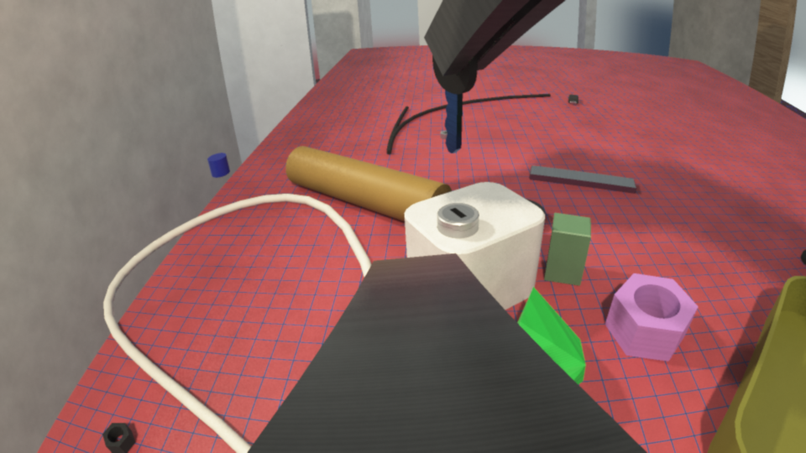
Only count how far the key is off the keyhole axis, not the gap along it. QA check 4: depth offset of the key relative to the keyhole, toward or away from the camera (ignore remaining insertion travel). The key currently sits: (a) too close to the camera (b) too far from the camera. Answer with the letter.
b
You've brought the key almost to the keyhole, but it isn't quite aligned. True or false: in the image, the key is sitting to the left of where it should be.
True
